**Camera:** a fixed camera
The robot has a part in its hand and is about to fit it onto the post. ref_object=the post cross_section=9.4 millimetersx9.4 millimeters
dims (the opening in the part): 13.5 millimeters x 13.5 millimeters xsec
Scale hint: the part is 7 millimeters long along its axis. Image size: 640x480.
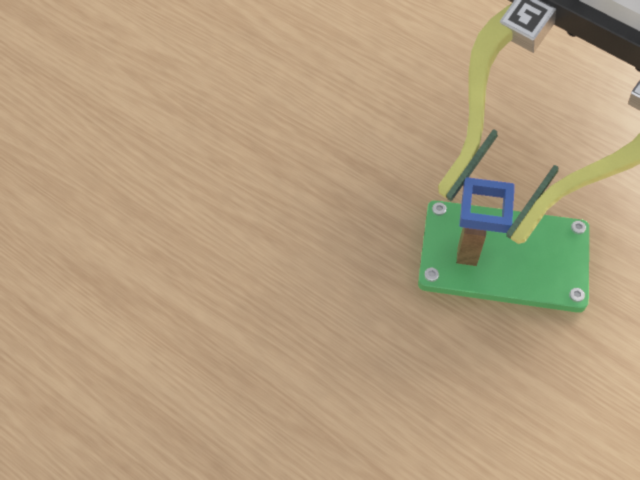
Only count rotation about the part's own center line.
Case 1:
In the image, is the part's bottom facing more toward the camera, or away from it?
away
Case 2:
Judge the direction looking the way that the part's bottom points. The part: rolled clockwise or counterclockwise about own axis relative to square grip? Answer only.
counterclockwise
